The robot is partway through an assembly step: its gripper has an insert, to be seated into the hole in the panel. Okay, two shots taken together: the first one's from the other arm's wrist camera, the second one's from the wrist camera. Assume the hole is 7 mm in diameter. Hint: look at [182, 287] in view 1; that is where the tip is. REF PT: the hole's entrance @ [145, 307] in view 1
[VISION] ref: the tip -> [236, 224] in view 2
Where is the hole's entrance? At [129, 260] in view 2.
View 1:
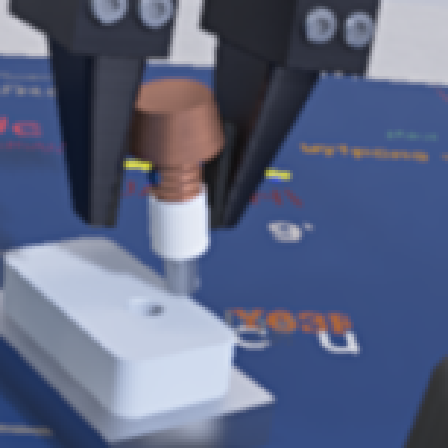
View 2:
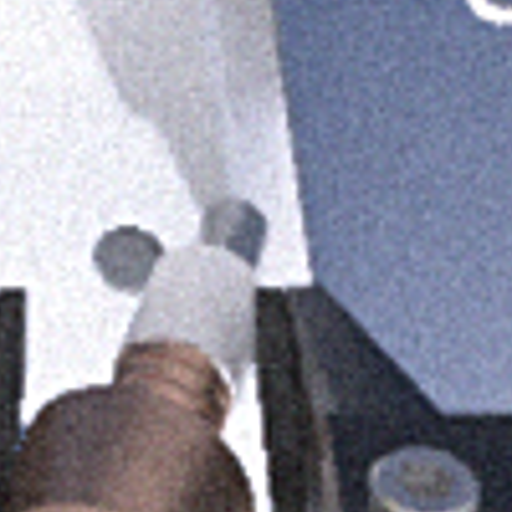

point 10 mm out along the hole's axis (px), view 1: [149, 258]
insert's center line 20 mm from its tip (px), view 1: [176, 196]
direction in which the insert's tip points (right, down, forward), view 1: [0.12, 0.87, 0.48]
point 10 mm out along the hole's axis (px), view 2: [116, 329]
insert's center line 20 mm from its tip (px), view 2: [176, 380]
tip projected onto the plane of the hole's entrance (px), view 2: [236, 219]
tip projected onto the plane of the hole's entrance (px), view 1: [181, 291]
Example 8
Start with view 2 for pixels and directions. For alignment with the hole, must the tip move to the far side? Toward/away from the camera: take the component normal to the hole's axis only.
yes
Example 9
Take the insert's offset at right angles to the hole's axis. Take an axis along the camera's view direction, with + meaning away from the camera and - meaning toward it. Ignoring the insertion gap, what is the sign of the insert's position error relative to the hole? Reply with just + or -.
-
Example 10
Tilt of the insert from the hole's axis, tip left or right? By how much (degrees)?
10° right
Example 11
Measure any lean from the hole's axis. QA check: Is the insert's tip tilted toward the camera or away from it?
The tip is tilted 6° toward the camera.
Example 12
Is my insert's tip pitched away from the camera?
No.
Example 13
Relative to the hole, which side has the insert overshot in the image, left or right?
Right
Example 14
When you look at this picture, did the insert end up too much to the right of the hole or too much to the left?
right
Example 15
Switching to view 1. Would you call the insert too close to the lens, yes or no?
No
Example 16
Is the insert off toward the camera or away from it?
away
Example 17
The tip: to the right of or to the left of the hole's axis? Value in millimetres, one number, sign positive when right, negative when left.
7
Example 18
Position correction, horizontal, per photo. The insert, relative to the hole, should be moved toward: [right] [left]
Left
